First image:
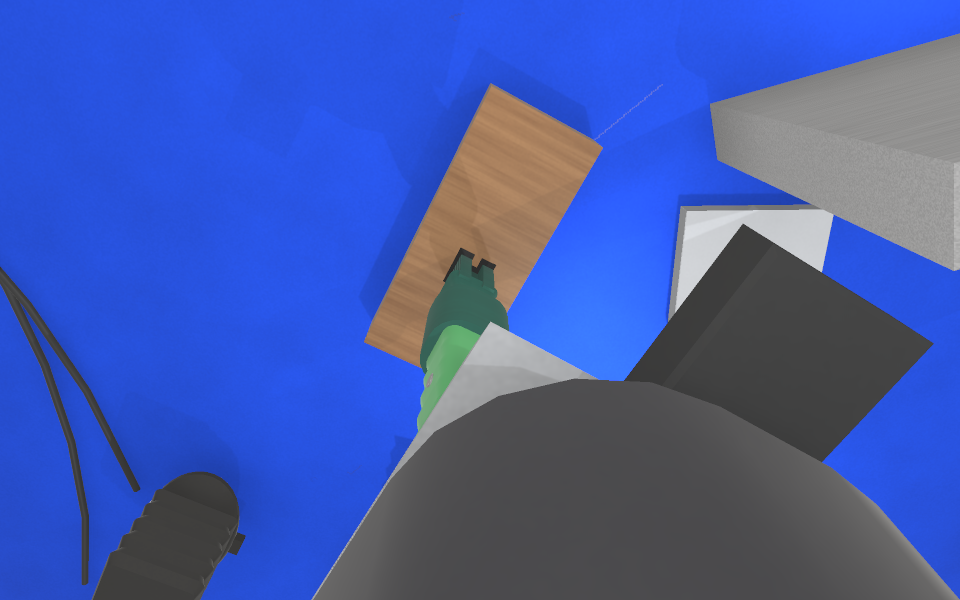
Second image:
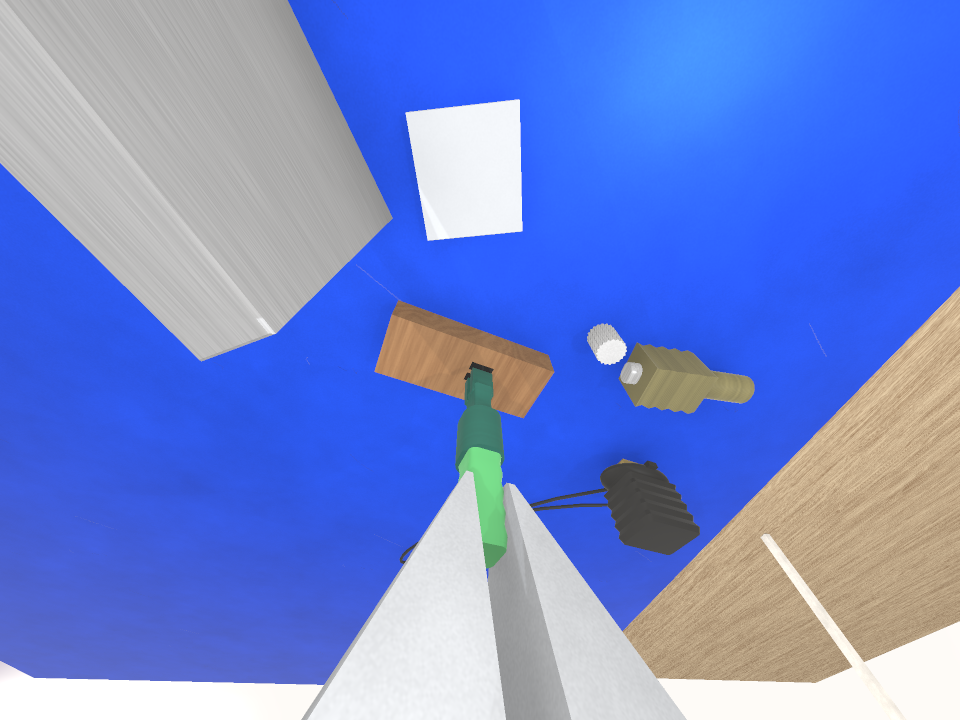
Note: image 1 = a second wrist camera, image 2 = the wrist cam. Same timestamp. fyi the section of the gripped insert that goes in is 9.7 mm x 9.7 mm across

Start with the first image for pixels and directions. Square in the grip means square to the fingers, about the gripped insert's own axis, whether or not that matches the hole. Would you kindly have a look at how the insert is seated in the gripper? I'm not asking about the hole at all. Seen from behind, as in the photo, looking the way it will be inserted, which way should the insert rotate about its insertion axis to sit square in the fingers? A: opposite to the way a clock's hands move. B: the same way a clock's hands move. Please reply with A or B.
B
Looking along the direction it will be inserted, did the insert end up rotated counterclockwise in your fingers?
Yes
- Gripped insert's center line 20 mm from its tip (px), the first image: (468, 304)
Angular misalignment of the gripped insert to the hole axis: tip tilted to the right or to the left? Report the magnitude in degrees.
0 deg
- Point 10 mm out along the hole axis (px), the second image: (478, 387)
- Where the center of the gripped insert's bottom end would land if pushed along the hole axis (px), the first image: (469, 272)
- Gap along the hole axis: 3 mm
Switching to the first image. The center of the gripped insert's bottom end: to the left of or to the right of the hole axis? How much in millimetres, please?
0 mm
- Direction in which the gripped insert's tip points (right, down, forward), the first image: [0.00, -0.37, 0.93]
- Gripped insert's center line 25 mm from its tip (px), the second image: (479, 414)
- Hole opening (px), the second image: (478, 374)
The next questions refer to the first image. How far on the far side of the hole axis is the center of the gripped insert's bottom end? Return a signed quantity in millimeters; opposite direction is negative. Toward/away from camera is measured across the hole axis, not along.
0
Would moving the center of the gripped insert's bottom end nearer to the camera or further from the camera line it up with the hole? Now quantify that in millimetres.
0 mm
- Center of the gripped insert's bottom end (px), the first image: (469, 276)
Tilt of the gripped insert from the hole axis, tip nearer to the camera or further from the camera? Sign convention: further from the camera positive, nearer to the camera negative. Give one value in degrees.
0
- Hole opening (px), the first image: (469, 273)
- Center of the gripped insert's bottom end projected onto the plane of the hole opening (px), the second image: (478, 374)
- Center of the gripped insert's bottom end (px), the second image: (478, 377)
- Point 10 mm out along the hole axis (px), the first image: (468, 285)
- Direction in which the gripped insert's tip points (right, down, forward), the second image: [-0.01, -0.55, 0.83]
